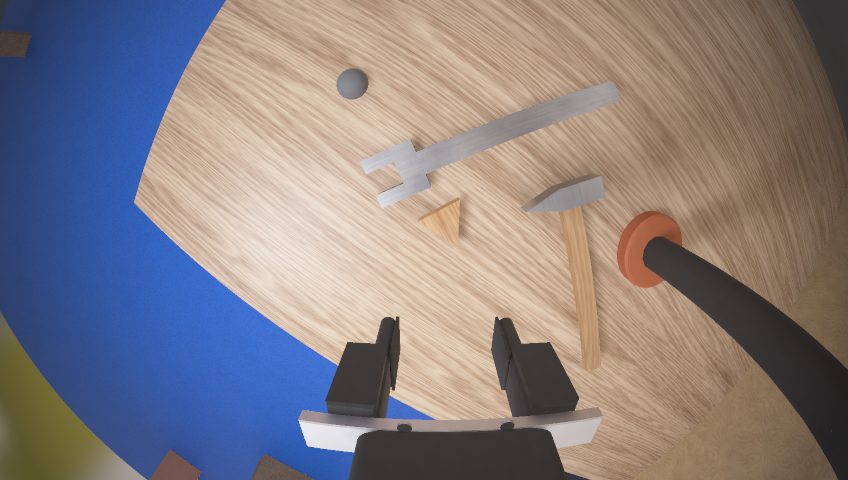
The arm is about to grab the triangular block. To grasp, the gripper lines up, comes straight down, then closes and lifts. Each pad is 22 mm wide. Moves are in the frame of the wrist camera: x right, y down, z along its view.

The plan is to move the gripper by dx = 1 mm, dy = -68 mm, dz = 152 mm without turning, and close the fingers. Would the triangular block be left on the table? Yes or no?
No

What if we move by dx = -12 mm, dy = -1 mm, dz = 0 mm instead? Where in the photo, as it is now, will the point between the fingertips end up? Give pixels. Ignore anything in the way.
[423, 332]

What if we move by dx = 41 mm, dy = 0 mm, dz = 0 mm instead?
[523, 331]

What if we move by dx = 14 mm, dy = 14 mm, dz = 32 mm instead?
[465, 340]

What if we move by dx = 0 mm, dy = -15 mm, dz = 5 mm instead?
[446, 304]
